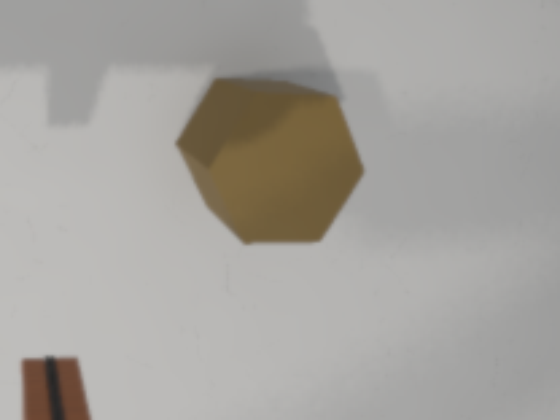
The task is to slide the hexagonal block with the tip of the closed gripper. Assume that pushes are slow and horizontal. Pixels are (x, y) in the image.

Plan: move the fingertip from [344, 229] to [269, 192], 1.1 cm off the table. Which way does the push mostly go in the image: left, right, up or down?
left

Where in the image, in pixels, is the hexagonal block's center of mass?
[267, 156]

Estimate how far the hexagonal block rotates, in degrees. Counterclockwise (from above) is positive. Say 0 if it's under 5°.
-16
